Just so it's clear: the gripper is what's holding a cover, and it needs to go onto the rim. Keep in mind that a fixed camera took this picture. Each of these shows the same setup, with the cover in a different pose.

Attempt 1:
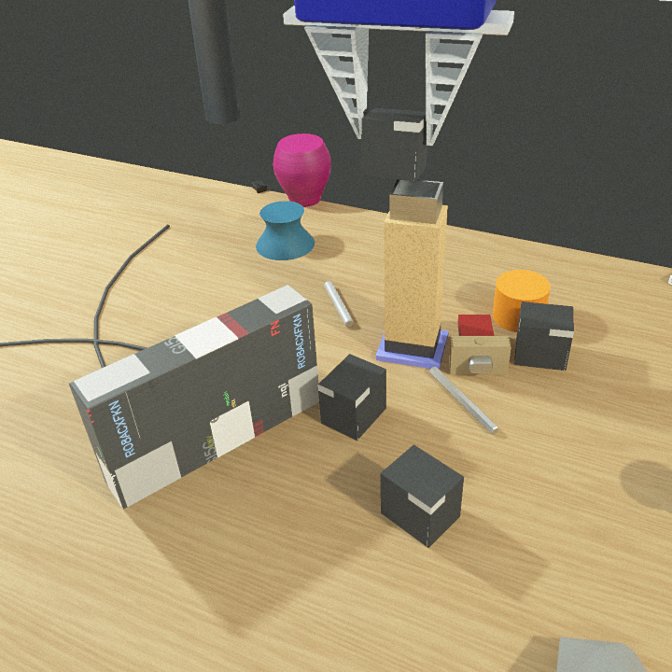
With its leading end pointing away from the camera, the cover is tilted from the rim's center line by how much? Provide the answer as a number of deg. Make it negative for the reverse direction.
-9

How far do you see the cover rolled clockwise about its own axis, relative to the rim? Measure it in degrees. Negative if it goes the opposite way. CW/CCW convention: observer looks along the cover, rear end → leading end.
2

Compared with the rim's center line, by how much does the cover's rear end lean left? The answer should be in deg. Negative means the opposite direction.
-2
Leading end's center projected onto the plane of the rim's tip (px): (393, 180)

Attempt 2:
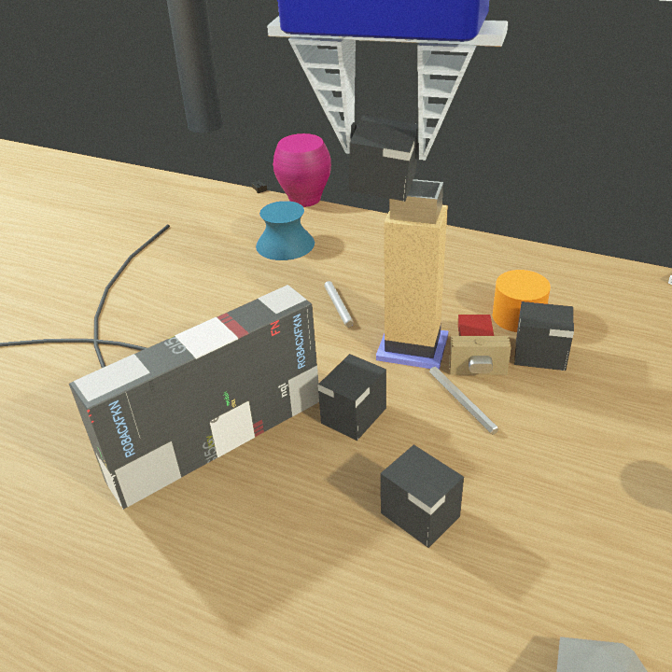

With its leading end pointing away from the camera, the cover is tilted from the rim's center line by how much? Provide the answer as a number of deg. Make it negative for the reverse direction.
11

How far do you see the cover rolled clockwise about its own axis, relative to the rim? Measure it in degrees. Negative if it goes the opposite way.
0

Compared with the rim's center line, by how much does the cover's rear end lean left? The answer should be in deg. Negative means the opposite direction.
-3
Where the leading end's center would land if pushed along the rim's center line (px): (382, 190)

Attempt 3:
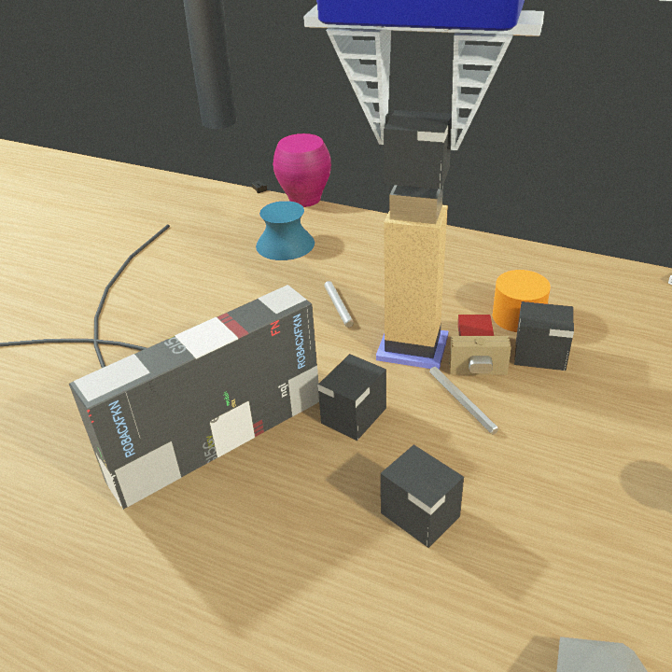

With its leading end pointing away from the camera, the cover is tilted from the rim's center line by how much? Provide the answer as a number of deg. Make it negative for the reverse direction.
0

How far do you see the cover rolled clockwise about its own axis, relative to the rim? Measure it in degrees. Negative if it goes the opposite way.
0

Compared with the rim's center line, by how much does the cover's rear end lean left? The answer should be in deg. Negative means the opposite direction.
0
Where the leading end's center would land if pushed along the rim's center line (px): (416, 188)
